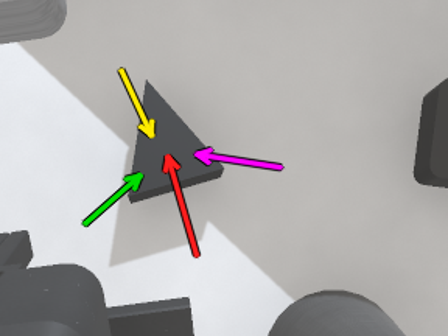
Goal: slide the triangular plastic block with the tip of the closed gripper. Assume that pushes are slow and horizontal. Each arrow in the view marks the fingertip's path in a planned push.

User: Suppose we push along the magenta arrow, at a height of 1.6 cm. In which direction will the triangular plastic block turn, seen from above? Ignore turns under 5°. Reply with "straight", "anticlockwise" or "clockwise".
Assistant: clockwise
